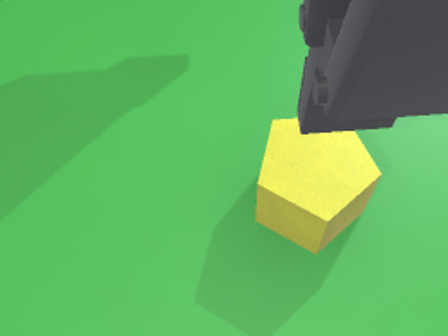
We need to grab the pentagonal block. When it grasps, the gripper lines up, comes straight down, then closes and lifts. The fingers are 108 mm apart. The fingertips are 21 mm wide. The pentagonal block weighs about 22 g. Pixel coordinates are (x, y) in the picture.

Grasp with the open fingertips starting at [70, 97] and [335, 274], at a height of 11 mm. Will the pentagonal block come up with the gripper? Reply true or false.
false
